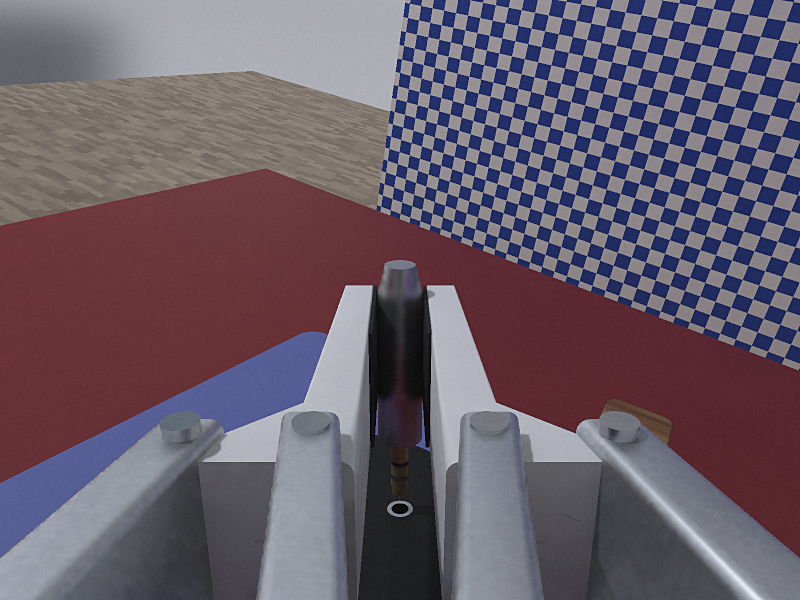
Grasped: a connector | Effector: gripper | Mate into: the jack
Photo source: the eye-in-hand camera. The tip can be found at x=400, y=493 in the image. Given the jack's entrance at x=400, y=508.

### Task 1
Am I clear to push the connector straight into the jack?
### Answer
Yes. It's lined up and straight, so guide it straight in.

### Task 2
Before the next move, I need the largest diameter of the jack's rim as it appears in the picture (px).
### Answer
17 px

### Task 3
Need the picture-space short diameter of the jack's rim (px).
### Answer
11 px

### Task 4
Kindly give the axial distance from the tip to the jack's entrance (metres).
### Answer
0.0038 m

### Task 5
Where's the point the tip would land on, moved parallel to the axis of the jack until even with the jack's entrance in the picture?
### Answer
x=400, y=508

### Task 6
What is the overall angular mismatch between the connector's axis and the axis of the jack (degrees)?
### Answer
0 degrees
